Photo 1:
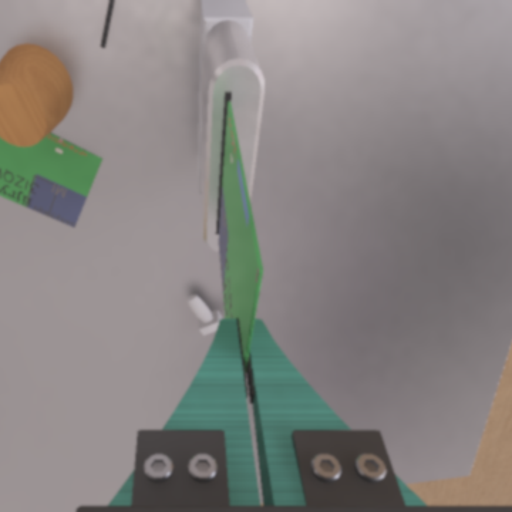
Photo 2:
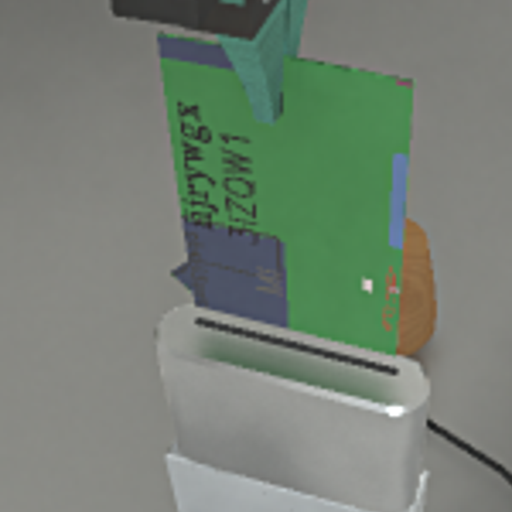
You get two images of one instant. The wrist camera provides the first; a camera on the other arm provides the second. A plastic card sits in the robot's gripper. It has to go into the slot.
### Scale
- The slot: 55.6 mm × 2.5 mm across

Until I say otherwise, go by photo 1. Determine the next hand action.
It's lined up and straight, so slide it straight in.
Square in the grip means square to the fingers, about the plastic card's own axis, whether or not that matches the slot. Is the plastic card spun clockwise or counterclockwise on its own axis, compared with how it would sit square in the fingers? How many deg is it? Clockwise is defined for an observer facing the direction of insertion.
0 degrees
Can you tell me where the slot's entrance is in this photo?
[222, 172]
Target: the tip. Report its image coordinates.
[223, 180]
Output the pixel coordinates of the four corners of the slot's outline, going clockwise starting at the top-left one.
[224, 91], [232, 91], [221, 234], [215, 234]
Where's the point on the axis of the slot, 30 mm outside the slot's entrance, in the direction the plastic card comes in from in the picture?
[228, 215]
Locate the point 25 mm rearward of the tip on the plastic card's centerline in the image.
[228, 218]
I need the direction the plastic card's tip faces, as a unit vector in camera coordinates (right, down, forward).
[0.00, -0.74, 0.67]
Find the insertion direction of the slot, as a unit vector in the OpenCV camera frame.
[0.00, -0.74, 0.67]
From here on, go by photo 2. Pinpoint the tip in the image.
[293, 329]
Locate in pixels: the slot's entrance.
[294, 345]
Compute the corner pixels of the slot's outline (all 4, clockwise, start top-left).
[197, 316], [399, 368], [396, 375], [193, 323]
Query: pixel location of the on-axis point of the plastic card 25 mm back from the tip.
[290, 263]
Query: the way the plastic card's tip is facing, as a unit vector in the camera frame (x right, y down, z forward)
[-0.05, 0.57, 0.82]
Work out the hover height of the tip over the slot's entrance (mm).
6
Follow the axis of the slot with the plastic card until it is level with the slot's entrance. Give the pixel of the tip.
[294, 345]
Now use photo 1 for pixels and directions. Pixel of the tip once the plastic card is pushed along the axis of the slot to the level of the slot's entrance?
[222, 172]
